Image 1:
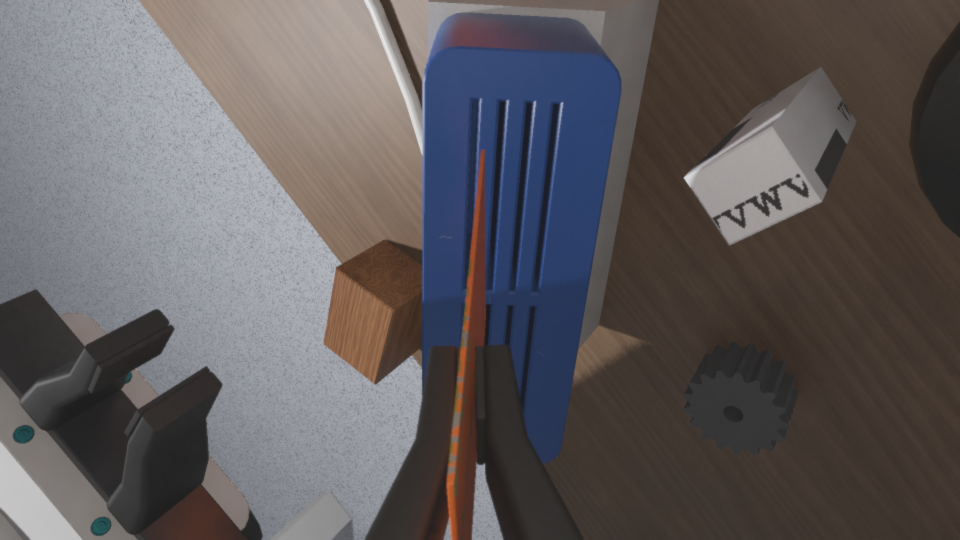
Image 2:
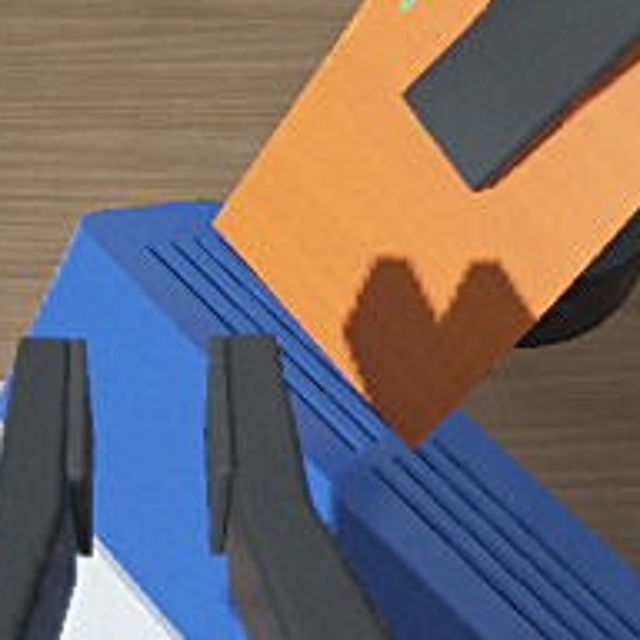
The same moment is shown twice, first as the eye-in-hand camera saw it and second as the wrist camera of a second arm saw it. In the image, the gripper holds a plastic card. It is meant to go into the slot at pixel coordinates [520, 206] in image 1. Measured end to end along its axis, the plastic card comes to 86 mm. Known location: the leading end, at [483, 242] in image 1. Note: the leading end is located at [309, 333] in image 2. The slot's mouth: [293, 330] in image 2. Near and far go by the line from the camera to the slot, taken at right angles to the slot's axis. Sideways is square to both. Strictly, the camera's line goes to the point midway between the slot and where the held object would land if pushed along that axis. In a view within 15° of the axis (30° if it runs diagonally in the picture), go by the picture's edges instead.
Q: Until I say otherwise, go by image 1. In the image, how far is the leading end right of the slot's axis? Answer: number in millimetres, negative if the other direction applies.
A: -10.0
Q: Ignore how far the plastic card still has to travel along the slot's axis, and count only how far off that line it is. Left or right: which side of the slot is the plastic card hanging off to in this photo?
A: left
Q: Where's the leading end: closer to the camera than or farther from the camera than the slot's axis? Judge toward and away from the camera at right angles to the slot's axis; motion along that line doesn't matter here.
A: Farther
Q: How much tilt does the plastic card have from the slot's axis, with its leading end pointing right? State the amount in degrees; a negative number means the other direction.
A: 3
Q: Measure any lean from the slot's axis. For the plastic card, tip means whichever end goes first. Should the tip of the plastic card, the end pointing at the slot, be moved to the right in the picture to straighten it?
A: No
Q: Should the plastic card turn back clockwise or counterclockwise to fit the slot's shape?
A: clockwise
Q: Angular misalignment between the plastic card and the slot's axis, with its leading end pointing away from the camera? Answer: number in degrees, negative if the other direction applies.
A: -8
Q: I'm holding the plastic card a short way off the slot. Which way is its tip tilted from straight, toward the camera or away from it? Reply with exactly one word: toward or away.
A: toward
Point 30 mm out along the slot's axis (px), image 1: [527, 264]
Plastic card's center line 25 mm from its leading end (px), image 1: [478, 308]
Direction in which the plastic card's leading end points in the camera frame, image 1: [0.05, -0.63, 0.77]
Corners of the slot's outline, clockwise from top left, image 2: [199, 243], [204, 242], [396, 426], [391, 428]
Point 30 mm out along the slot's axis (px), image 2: [371, 199]
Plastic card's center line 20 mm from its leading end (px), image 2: [374, 254]
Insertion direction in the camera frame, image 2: [-0.40, 0.80, 0.44]
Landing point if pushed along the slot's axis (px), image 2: [290, 365]
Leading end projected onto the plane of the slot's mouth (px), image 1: [483, 229]
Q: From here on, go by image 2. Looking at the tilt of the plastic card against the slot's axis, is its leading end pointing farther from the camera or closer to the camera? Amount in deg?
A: 6° farther
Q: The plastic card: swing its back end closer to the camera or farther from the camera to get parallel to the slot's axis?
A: Farther
